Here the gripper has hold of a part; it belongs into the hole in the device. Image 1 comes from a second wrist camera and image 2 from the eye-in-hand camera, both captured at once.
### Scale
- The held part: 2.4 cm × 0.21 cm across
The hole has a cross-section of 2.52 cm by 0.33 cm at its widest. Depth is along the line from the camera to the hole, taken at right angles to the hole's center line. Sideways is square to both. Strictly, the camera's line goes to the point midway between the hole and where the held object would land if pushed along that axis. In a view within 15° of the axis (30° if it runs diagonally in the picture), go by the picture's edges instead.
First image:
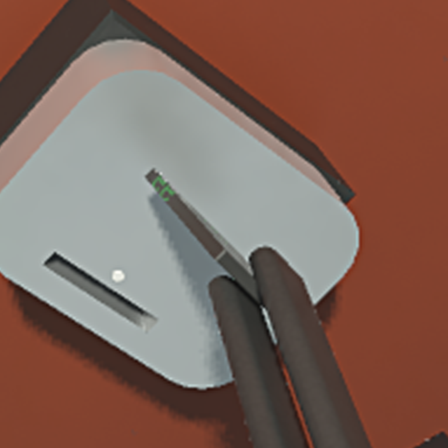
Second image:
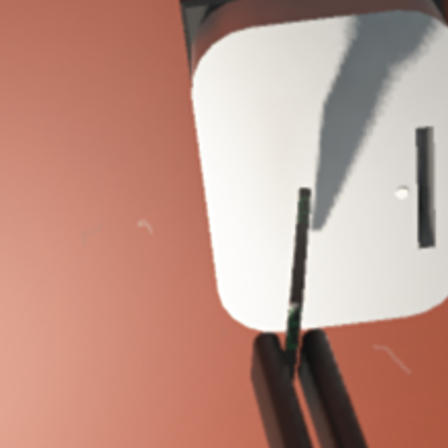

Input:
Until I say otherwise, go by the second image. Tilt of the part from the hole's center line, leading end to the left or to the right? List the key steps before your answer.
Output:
Leading end at [299, 246]
30 mm back along its center line: [290, 358]
If it were straight, that would be at [318, 356]
The difference has a component of 27.9 px to the left
At about 6.67 px/mm, that's 27.9 / 6.67 = 4.2 mm
Its back end leans asin(4.2 / 30) = 8° that way, so its leading end points to the right
=> right

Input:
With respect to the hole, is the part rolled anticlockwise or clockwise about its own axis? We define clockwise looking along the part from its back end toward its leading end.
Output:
clockwise
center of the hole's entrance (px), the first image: [101, 292]
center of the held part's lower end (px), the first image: [194, 217]
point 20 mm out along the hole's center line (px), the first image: [122, 360]
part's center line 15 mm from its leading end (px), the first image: [227, 255]
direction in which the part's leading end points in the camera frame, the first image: [-0.20, -0.28, 0.94]
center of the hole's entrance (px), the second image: [426, 189]
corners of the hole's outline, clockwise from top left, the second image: [415, 128], [433, 125], [435, 247], [418, 249]
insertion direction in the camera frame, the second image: [0.08, -0.48, 0.87]
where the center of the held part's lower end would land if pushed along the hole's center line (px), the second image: [294, 217]
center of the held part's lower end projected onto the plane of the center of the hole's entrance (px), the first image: [180, 189]

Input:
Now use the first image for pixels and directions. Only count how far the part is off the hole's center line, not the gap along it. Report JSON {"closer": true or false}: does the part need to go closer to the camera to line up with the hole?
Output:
{"closer": false}

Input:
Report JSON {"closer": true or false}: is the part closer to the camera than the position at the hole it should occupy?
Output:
{"closer": true}
